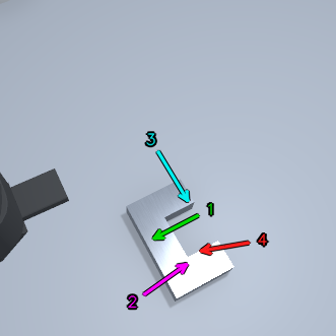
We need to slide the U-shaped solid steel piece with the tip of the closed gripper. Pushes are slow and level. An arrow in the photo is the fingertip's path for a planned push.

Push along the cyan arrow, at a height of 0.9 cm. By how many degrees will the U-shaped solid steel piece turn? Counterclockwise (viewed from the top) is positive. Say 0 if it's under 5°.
-10

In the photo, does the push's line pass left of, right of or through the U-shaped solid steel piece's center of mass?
Right of it

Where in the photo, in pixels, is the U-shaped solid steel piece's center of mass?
(173, 240)

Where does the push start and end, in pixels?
From (158, 152) to (187, 200)
